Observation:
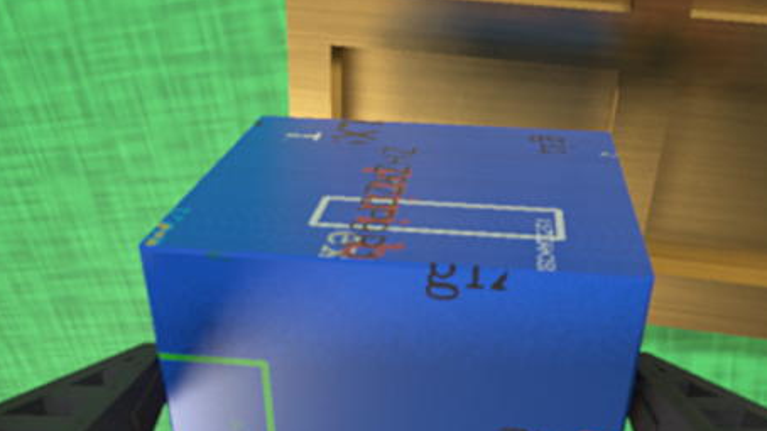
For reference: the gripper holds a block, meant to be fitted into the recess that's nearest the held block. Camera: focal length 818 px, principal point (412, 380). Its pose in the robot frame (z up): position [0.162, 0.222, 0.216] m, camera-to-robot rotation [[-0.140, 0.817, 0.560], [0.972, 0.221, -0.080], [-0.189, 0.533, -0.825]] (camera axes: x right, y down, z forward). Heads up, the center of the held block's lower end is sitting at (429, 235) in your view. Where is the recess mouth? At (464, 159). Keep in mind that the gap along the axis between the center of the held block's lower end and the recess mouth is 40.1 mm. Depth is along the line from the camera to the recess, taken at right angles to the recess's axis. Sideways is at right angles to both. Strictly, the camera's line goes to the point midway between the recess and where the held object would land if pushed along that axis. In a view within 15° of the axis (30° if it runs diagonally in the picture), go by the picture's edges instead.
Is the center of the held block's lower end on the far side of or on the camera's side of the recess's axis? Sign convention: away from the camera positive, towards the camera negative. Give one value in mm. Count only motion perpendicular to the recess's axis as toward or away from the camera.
1.9

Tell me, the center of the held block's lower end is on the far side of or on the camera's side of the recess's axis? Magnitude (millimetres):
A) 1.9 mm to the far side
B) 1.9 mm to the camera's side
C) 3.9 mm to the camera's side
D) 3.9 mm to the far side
A

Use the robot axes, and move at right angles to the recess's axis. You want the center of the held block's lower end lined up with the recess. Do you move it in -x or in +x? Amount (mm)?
1.8 mm -x

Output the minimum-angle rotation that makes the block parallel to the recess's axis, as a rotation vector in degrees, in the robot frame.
[5, 0, 0]

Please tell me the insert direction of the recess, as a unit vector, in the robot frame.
[0.00, 0.00, -1.00]

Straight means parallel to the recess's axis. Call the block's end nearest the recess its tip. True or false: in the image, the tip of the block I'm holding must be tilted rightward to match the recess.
True

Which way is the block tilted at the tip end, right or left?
Left

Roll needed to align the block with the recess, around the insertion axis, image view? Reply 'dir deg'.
cw 2

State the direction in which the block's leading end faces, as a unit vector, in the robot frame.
[0.01, -0.08, -1.00]

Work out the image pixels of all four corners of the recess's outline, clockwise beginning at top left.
(330, 44), (622, 70), (587, 264), (331, 233)

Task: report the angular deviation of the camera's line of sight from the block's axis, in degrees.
24

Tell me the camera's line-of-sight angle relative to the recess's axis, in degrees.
19

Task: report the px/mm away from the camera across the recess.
4.4

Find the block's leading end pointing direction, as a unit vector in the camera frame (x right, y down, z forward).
[0.11, -0.54, 0.83]

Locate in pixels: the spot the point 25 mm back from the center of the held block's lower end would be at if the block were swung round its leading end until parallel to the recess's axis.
(403, 296)

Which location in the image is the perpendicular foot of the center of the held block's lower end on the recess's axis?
(434, 227)

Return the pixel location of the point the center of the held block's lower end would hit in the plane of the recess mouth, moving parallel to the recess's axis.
(460, 166)

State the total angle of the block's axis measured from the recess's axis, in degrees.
5

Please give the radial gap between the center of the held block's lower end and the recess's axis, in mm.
1.9
